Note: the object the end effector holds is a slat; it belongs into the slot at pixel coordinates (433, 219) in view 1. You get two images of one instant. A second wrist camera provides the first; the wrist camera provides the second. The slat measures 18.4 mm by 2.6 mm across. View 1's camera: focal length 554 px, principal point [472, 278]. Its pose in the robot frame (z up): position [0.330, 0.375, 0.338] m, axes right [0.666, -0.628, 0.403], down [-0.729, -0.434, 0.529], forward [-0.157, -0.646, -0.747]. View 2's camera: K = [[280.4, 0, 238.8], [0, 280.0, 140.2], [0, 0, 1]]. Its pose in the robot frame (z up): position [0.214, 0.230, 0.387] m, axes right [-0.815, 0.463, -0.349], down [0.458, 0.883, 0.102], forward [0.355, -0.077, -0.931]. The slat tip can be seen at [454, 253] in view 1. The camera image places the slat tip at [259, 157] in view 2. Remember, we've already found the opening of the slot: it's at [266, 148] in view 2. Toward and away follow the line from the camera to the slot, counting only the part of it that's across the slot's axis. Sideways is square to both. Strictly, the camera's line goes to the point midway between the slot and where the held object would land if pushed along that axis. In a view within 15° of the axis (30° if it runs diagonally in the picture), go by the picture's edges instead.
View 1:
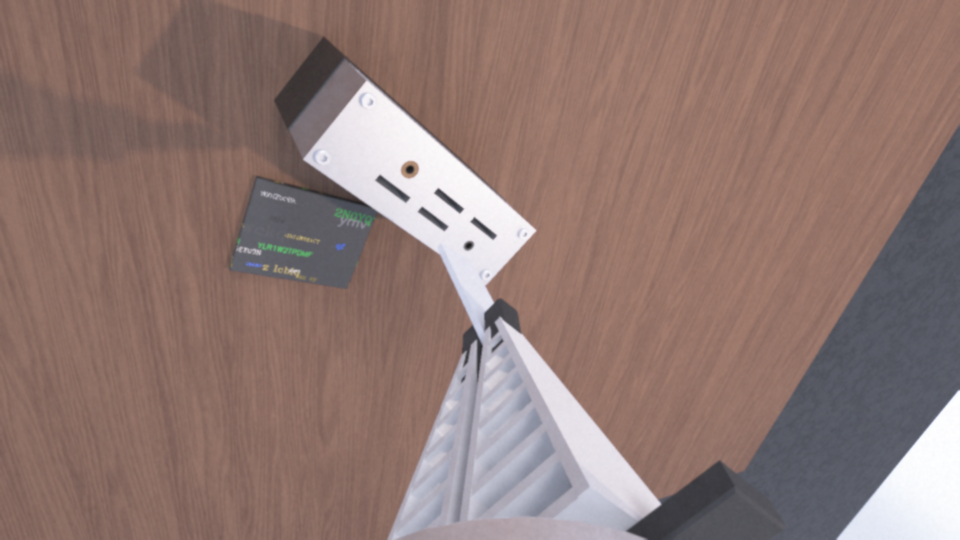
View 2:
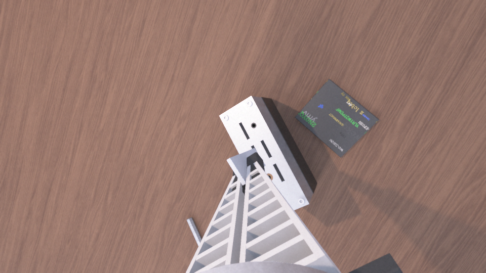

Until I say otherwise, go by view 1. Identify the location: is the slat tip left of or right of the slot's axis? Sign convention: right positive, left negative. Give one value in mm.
-2
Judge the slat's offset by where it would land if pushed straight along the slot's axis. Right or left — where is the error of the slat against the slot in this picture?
Left
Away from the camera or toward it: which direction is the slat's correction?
Away from the camera.
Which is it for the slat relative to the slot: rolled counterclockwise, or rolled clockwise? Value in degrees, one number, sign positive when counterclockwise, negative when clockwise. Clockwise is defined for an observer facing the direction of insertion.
+5
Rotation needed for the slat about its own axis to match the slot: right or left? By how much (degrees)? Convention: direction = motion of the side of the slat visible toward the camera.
Right, 5 degrees
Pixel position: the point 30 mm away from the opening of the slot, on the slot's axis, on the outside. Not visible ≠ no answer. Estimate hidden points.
[457, 250]
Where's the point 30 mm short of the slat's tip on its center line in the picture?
[476, 298]
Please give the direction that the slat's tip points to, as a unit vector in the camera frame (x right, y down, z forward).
[-0.31, -0.61, 0.73]
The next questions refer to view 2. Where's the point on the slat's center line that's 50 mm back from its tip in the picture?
[246, 165]
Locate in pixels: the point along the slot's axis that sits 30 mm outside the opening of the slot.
[257, 153]
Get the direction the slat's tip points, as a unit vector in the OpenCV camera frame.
[0.24, -0.05, 0.97]
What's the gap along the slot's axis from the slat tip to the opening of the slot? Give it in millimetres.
35 mm
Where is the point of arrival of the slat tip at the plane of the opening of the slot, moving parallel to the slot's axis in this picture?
[269, 151]
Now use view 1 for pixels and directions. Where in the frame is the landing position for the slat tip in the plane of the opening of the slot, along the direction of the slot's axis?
[426, 217]
